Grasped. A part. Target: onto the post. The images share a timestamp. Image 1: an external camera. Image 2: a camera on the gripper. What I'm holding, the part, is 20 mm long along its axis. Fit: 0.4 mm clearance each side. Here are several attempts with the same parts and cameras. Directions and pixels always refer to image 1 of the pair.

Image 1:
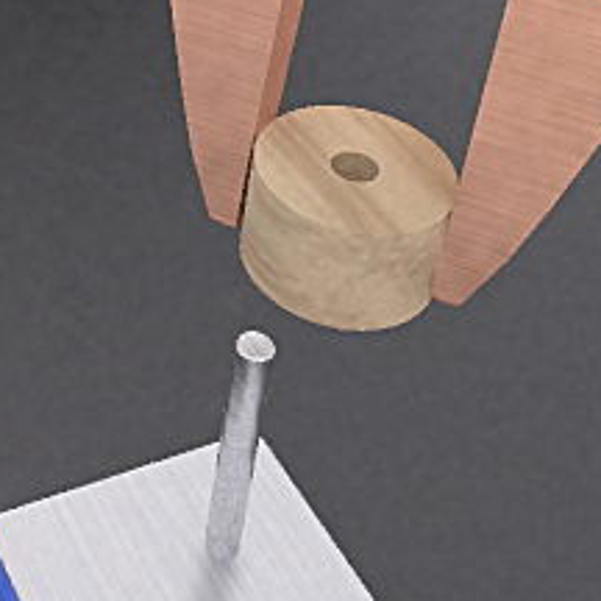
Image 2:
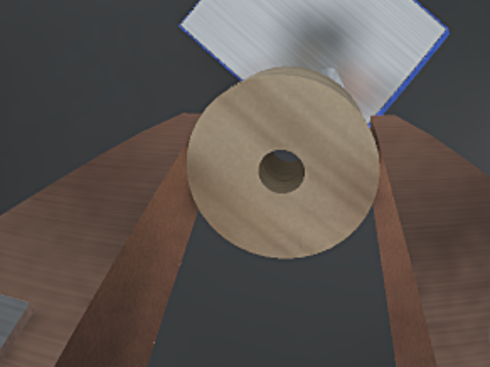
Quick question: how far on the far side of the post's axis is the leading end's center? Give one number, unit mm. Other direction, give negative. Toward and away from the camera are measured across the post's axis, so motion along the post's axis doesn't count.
6
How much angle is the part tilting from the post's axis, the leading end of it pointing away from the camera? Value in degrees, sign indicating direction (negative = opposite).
0
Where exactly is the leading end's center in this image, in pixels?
(336, 259)
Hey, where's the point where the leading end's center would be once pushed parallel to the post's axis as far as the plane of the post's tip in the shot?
(320, 337)

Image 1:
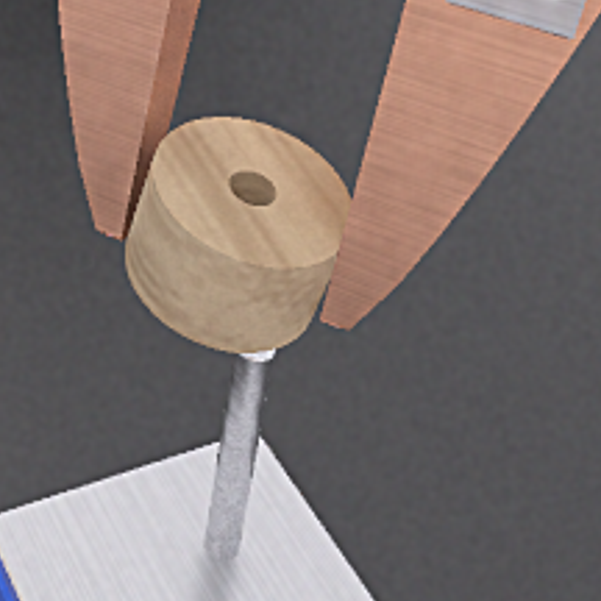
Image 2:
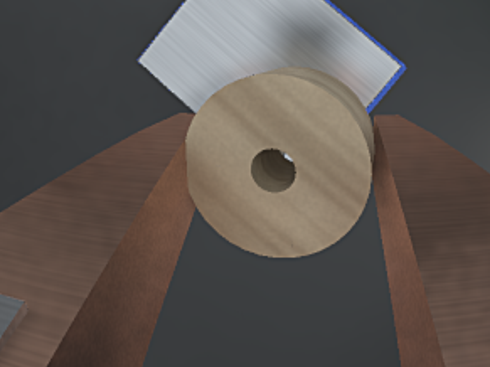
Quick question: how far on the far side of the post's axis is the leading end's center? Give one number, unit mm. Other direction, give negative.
-4
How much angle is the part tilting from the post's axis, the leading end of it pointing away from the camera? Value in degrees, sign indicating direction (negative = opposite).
2
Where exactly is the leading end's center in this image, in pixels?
(219, 273)
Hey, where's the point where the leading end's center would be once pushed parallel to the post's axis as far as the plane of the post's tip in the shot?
(207, 353)

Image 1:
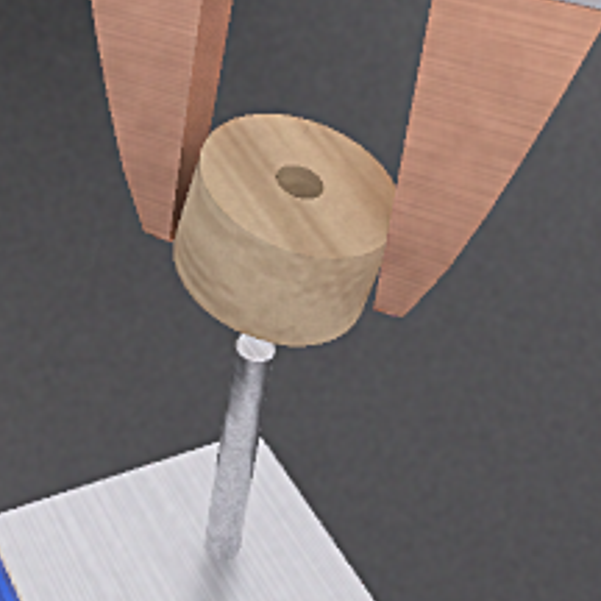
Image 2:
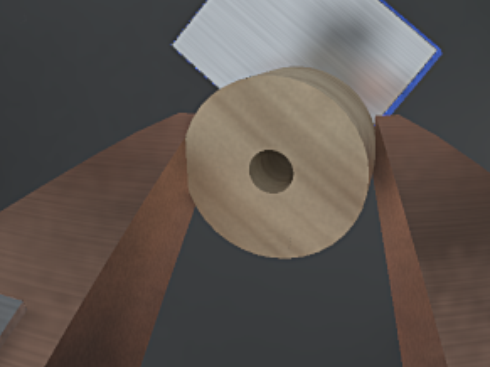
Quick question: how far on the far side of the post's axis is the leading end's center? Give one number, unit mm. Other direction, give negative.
0
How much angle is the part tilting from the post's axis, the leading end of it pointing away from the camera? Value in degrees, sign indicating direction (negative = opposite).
1
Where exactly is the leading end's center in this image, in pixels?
(267, 269)
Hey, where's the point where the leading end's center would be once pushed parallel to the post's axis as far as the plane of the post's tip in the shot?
(254, 345)
